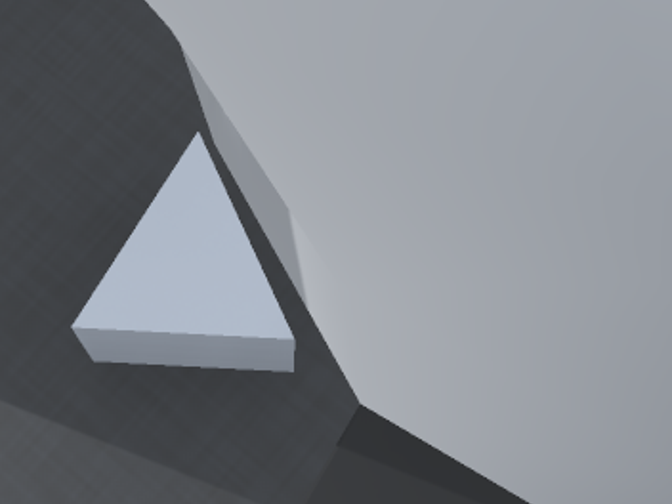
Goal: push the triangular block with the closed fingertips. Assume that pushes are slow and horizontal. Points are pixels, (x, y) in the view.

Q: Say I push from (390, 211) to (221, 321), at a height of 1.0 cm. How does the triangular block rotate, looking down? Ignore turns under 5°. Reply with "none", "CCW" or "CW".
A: CW
